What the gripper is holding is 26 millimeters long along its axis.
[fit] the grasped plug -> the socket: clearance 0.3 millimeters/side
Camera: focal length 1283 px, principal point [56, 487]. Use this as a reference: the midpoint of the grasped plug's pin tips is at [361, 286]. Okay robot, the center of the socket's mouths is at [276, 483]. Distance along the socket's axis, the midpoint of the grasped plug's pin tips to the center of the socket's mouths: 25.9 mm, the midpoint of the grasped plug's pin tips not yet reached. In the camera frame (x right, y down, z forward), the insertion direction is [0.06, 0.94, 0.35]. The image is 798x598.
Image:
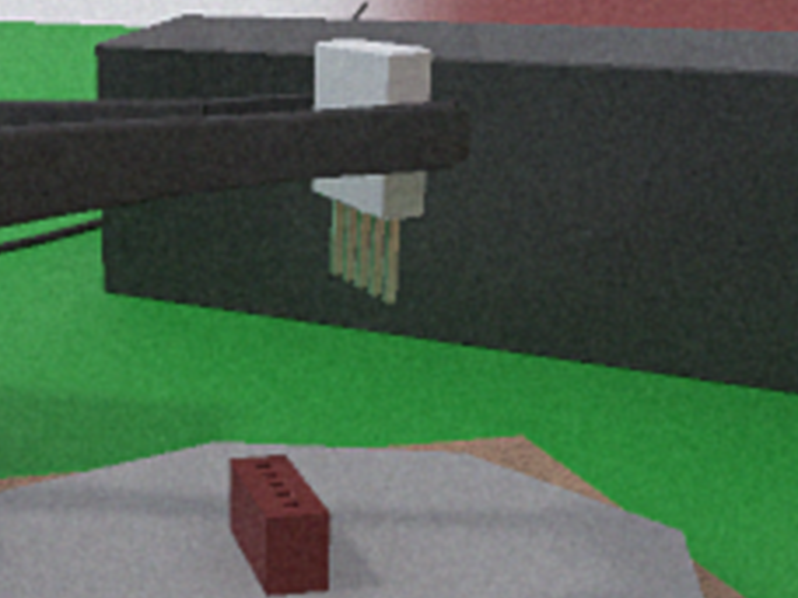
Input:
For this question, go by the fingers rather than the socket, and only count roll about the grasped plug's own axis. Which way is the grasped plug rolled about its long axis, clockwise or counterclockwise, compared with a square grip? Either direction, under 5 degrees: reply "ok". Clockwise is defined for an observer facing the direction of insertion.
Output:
Counterclockwise
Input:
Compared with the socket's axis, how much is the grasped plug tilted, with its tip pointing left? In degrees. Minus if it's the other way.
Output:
1
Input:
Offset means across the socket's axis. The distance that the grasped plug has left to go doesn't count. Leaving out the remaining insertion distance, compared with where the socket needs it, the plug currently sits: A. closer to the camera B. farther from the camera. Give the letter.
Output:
A
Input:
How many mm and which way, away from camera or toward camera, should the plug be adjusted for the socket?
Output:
6.3 mm away from the camera.
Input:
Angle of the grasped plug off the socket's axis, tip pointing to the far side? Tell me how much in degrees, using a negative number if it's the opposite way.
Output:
2
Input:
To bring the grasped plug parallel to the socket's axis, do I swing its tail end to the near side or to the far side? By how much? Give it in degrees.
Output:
Far side, 2 degrees
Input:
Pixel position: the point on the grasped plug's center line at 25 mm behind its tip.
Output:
[369, 50]
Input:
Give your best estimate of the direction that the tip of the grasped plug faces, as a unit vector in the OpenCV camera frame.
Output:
[0.06, 0.92, 0.39]
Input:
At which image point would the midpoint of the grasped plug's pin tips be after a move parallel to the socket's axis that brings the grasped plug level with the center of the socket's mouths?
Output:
[356, 503]
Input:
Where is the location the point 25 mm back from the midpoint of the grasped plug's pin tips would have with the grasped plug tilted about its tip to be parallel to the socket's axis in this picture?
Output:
[366, 50]
